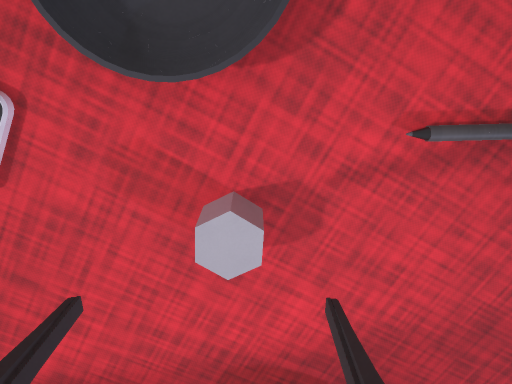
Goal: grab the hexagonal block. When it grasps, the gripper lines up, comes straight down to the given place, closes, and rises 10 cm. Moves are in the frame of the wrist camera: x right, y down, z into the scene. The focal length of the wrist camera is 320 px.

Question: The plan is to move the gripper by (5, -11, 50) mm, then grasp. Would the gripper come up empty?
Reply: Yes

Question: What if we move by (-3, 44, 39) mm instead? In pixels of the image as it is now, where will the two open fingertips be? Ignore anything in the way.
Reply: (117, 362) and (304, 362)

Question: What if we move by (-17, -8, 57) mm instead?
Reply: (106, 255) and (275, 257)
